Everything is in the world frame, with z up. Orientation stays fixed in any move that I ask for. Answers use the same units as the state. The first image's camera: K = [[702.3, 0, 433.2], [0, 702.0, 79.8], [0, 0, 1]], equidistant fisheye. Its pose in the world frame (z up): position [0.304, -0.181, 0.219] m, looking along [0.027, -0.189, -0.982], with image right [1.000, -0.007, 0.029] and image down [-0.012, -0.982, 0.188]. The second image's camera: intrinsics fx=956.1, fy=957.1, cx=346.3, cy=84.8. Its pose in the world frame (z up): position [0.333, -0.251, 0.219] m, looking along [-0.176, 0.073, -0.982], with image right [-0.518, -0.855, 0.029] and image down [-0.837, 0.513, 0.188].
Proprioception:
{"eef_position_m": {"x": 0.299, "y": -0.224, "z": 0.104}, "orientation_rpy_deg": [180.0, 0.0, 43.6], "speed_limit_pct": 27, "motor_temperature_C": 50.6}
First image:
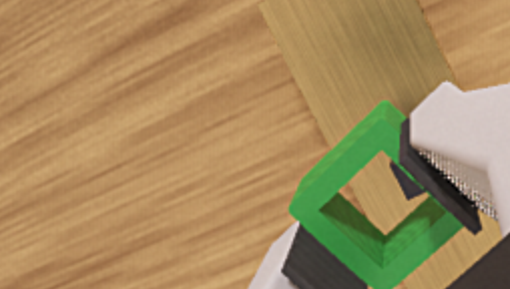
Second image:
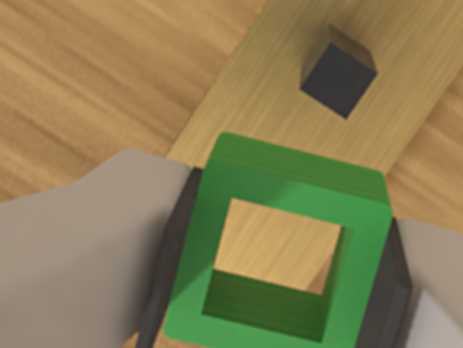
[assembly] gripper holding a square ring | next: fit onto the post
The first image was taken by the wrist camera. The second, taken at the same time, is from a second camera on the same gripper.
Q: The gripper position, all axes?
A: {"x": 0.299, "y": -0.224, "z": 0.104}
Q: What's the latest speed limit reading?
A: 27%
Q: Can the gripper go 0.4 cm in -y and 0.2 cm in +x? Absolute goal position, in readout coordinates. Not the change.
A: {"x": 0.301, "y": -0.228, "z": 0.104}
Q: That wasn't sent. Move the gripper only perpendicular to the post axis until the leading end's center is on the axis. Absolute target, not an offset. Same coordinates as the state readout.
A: {"x": 0.305, "y": -0.238, "z": 0.104}
